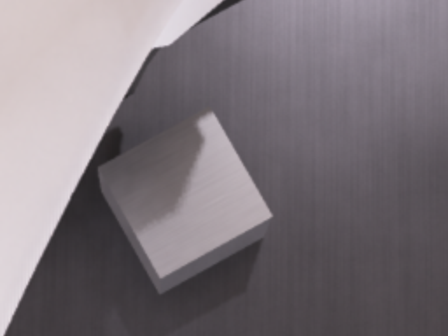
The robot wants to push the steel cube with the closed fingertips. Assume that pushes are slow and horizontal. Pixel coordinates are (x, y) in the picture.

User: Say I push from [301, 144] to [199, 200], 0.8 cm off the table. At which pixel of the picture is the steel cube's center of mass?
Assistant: [183, 203]

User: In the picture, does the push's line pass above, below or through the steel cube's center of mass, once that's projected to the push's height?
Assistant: Through it

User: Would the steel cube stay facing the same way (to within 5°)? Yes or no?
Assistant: Yes
